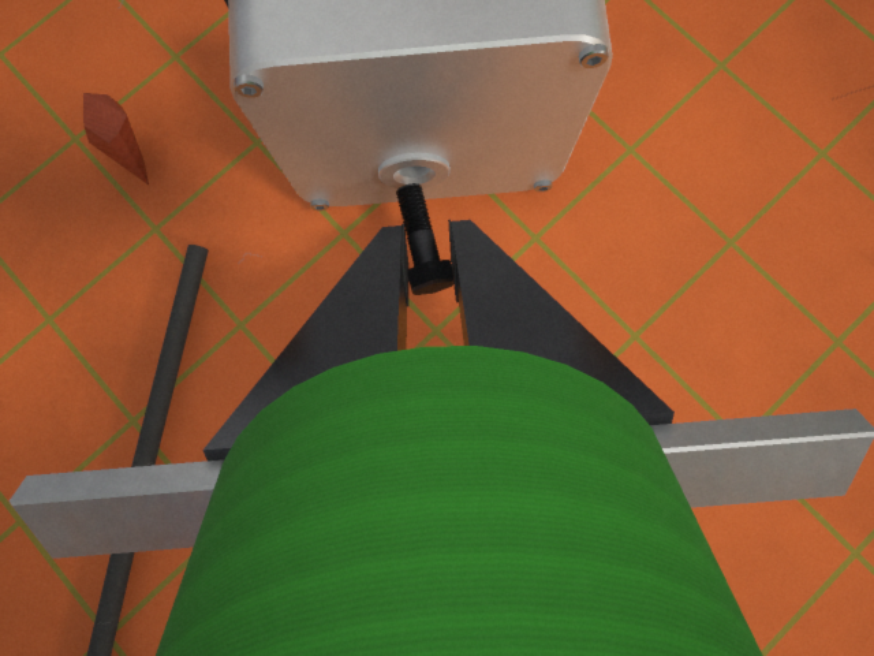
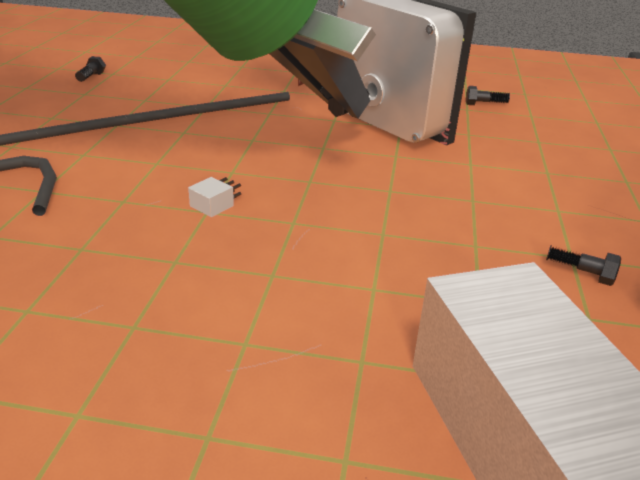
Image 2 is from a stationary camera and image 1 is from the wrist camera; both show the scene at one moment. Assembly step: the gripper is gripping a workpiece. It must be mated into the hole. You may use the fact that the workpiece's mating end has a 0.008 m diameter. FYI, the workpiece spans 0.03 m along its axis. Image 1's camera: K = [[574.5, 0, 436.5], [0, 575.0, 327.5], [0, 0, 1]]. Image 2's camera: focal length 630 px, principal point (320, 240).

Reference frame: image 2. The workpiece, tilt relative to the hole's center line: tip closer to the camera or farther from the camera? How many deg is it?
8° farther

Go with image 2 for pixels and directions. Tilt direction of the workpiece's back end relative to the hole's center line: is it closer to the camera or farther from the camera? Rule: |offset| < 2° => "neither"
Closer

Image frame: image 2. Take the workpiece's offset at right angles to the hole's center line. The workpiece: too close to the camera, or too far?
Too far

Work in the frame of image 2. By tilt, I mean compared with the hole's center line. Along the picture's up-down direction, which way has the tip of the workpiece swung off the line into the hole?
Upward

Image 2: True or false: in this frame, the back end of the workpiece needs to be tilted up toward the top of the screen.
True

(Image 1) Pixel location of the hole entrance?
(414, 175)

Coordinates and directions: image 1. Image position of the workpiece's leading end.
(408, 189)

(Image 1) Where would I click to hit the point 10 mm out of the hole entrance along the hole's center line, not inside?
(417, 208)

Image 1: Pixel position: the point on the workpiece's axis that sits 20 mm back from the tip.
(425, 253)

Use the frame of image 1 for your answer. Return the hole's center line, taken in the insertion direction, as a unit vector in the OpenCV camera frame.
[-0.08, -0.98, 0.17]

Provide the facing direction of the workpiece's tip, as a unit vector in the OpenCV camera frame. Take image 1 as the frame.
[-0.24, -0.96, 0.15]

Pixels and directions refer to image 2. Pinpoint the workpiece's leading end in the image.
(364, 93)

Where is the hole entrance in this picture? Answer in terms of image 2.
(370, 90)

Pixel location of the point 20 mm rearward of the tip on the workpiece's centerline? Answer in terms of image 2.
(345, 101)

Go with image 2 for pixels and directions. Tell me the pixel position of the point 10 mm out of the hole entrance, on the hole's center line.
(359, 93)

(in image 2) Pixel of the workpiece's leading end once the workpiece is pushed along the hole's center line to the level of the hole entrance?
(368, 92)

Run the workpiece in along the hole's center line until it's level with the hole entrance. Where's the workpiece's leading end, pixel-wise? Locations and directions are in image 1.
(407, 178)

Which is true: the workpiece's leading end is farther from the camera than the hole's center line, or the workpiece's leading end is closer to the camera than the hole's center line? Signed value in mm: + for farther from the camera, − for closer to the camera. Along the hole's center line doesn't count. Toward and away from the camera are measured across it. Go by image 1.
+2

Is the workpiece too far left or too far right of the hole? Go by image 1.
left

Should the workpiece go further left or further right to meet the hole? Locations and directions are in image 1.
right
